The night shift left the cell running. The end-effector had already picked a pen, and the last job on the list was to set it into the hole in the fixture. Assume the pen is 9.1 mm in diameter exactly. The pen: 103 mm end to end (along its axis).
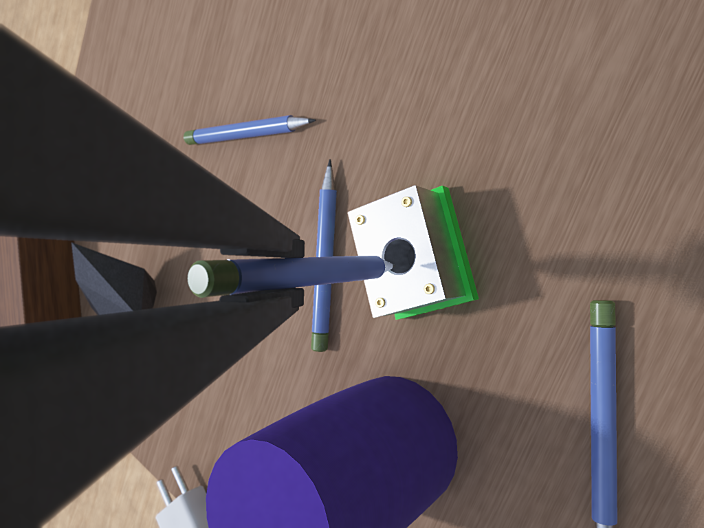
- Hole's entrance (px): (398, 256)
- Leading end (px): (394, 265)
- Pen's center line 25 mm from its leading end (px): (363, 267)
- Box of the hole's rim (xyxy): [383, 239, 413, 273]
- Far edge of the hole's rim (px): (383, 255)
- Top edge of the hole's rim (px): (398, 239)
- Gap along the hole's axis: 8.5 mm
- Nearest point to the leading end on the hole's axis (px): (389, 255)
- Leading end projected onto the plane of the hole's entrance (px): (403, 265)
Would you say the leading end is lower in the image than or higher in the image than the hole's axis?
Lower
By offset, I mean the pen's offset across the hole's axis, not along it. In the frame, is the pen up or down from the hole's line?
It's down from the line in the frame.
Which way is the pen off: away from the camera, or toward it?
toward
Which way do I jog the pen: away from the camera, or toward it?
away
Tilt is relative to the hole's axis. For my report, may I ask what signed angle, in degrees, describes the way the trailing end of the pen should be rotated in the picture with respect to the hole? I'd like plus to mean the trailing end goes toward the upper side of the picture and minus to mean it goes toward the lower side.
+2°
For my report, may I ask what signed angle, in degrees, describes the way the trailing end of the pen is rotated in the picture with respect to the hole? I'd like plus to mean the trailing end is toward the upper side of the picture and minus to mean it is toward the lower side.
-2°
